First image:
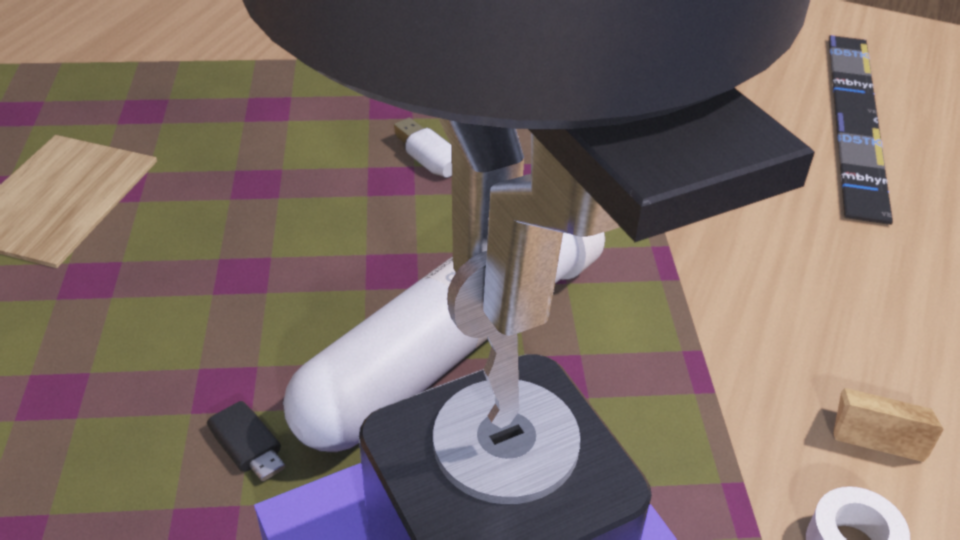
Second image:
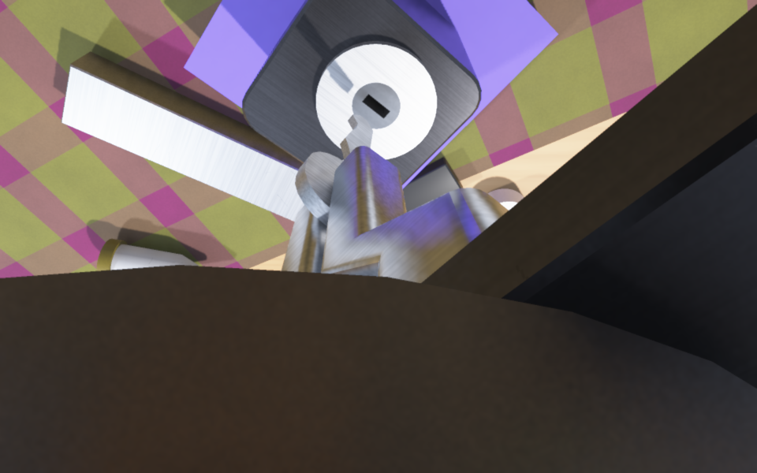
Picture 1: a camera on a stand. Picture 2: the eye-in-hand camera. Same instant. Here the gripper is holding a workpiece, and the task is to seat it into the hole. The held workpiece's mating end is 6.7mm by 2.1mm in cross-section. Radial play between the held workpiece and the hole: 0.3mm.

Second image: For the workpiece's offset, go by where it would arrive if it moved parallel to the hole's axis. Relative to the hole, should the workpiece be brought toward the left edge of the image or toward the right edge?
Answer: It should be brought toward the right edge.
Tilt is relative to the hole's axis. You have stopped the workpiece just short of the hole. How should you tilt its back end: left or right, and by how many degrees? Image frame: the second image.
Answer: Right, 3°
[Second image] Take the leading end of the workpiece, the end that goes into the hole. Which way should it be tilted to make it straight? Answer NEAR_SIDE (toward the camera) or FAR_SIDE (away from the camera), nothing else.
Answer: NEAR_SIDE
